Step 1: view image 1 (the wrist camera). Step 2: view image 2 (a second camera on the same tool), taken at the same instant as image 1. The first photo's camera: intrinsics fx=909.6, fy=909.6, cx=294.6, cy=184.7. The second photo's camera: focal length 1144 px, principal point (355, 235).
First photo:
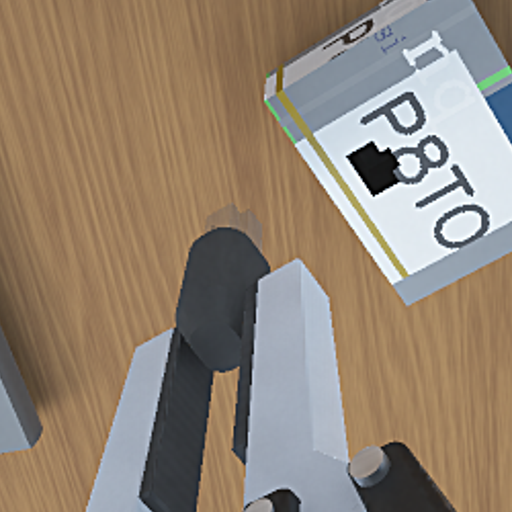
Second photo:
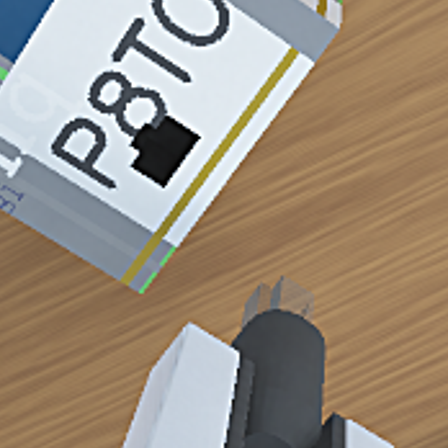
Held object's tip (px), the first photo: (235, 228)
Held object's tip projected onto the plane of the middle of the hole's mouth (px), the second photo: (283, 278)
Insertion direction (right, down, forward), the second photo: [0.01, -0.44, 0.90]
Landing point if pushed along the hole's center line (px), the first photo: (238, 207)
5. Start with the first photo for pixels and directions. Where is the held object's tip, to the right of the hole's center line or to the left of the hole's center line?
Left
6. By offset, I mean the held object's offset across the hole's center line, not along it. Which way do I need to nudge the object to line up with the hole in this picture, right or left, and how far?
Right, 30.4 mm
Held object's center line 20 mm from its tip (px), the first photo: (228, 276)
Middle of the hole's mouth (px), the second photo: (165, 151)
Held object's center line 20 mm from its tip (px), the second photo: (271, 371)
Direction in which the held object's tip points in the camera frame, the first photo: [0.01, -0.43, 0.90]
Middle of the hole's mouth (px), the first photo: (373, 169)
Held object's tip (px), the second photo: (280, 307)
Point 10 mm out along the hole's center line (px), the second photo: (155, 174)
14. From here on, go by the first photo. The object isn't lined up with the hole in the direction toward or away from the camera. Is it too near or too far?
Too far
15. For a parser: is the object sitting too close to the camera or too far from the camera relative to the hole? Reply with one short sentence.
It is too far from the camera.
